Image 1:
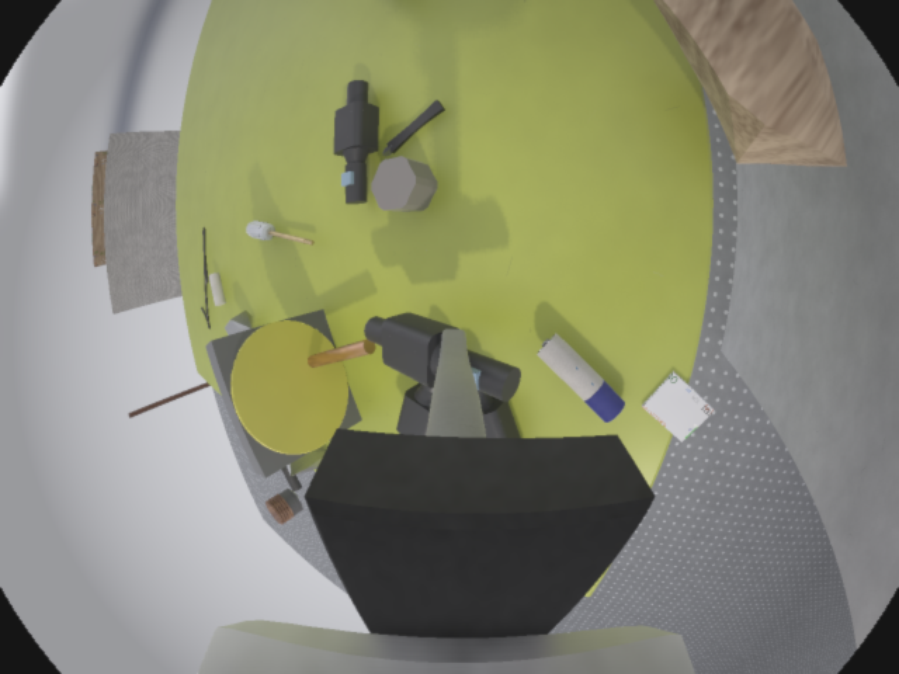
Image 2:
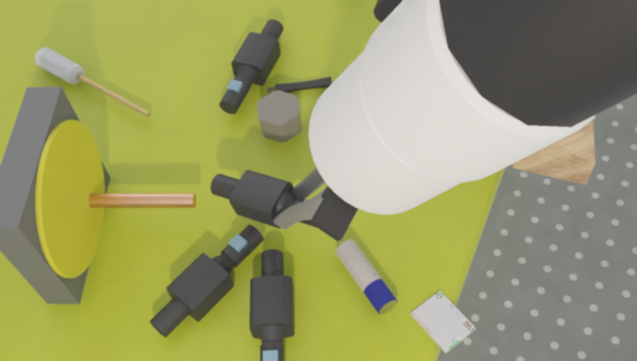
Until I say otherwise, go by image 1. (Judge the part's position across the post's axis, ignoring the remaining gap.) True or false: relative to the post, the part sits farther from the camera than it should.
False
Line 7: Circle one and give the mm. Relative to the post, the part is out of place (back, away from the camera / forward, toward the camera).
Forward, toward the camera, 6 mm
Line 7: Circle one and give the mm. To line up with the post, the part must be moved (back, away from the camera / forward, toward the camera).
Back, away from the camera, 6 mm
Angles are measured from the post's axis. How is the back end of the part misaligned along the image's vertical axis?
Tilted down
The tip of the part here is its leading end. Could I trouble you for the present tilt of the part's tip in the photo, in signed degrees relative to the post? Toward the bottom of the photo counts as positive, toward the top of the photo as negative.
-25°
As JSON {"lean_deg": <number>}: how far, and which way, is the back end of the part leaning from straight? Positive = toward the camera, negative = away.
{"lean_deg": 9}
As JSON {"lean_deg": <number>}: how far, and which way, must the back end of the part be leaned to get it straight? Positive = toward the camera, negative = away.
{"lean_deg": -9}
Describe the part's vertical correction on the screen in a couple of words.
Move it down
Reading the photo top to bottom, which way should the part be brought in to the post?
Toward the bottom
